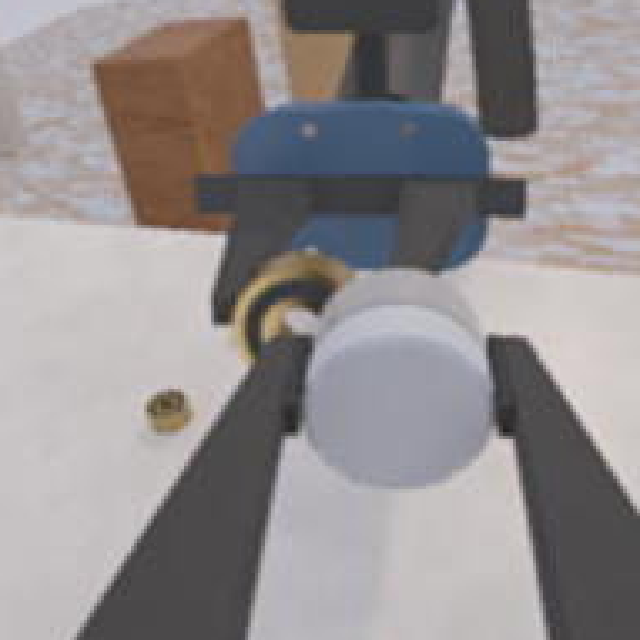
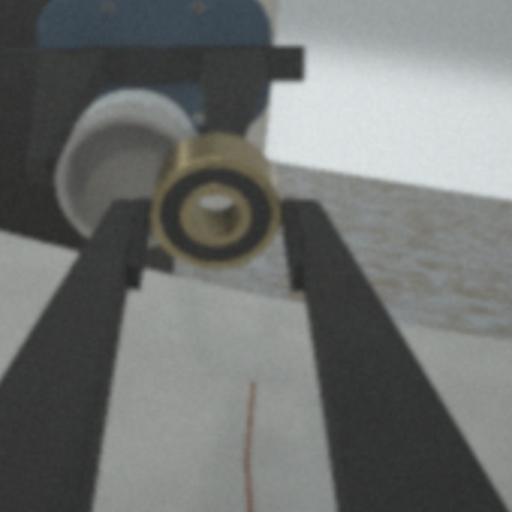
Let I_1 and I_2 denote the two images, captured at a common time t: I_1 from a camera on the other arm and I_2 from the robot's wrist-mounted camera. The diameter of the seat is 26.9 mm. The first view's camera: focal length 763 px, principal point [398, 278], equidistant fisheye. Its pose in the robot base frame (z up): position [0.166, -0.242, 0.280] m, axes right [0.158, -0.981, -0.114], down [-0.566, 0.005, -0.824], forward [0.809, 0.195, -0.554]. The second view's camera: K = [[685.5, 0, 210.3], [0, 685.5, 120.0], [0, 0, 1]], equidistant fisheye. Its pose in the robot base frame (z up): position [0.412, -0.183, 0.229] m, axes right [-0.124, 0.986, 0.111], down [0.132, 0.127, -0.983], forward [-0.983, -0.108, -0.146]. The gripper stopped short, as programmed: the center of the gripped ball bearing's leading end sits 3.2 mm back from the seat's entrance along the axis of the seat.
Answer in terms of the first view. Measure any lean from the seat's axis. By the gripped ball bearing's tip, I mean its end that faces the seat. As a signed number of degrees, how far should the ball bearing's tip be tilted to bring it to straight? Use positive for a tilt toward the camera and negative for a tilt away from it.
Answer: -7°
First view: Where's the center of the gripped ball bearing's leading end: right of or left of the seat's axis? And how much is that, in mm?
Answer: left, 19 mm
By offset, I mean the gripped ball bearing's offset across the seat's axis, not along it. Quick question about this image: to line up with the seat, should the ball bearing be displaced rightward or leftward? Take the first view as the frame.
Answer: It should be displaced rightward.
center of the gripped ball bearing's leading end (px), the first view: [299, 333]
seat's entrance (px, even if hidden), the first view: [398, 344]
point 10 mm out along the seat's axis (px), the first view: [399, 318]
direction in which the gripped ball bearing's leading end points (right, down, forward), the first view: [-0.04, 0.32, -0.95]
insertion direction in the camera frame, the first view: [0.00, 0.44, -0.90]
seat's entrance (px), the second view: [127, 185]
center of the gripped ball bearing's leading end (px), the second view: [215, 189]
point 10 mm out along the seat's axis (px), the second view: [123, 204]
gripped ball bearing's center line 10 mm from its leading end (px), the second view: [215, 214]
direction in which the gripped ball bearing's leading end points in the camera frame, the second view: [0.01, -0.41, 0.91]
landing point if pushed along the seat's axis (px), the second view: [215, 183]
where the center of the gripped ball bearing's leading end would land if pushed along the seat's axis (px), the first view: [297, 342]
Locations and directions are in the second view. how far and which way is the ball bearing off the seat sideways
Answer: 19 mm right
